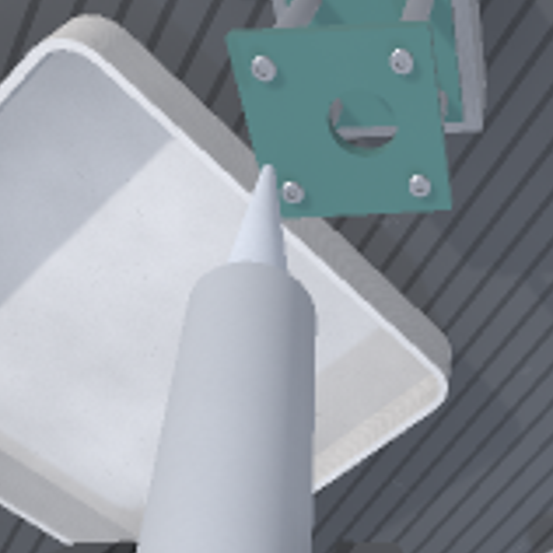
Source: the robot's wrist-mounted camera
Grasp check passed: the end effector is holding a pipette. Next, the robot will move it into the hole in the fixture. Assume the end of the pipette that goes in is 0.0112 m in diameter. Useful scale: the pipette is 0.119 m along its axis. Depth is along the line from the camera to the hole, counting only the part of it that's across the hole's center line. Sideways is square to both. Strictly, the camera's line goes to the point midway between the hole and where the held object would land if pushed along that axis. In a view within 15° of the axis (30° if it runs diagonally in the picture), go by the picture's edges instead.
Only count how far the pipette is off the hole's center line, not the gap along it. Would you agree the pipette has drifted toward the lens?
No
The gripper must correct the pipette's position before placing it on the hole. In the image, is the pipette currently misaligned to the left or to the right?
To the left
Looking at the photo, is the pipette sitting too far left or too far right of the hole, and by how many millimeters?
Too far left, 11.5 mm
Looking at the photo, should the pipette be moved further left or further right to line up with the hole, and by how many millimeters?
Further right, 11.5 mm
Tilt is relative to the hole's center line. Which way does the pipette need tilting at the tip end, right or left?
Right
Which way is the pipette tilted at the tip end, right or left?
Left
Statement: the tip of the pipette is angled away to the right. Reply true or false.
false
